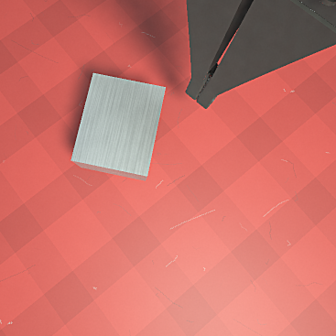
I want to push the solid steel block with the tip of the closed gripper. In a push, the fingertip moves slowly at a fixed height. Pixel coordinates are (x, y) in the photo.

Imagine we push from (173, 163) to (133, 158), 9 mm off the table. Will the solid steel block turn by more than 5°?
Yes.
